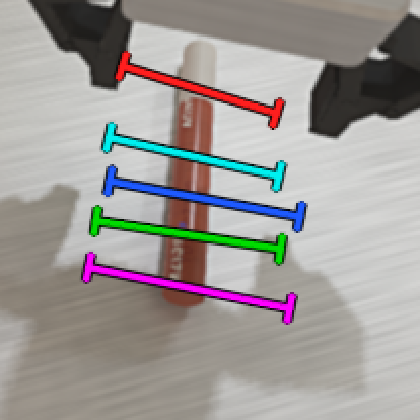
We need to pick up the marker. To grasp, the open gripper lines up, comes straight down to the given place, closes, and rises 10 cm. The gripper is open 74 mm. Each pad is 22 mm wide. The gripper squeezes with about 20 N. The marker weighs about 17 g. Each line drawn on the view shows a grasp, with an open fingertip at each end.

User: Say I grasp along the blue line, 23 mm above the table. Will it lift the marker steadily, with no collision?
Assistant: No
